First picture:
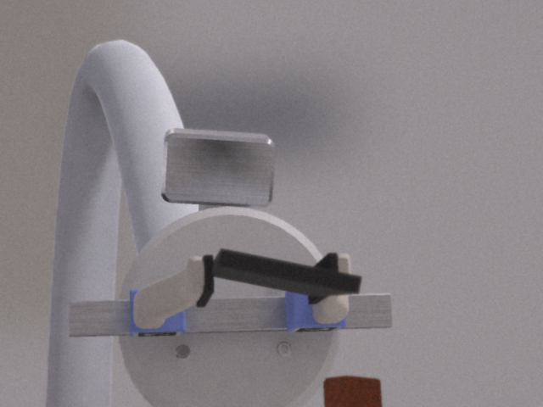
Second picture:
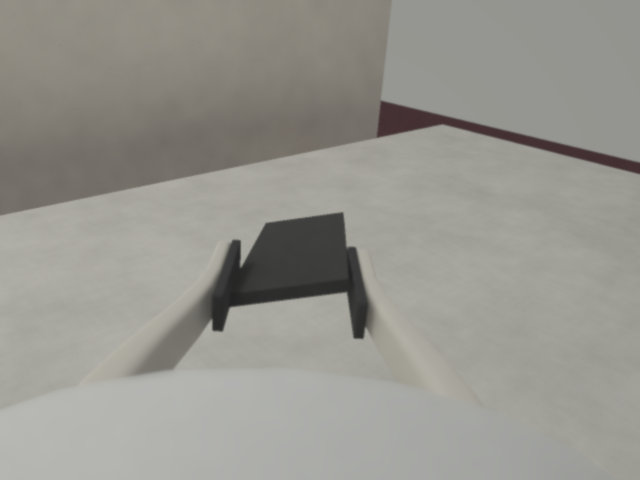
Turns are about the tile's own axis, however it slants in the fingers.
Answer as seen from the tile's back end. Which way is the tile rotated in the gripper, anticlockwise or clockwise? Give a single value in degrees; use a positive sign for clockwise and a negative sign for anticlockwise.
-12
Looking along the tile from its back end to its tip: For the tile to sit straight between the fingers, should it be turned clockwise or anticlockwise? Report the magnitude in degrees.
clockwise, 12°
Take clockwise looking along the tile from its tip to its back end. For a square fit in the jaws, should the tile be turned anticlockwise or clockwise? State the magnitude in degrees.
anticlockwise, 12°
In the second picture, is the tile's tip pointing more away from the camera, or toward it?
away
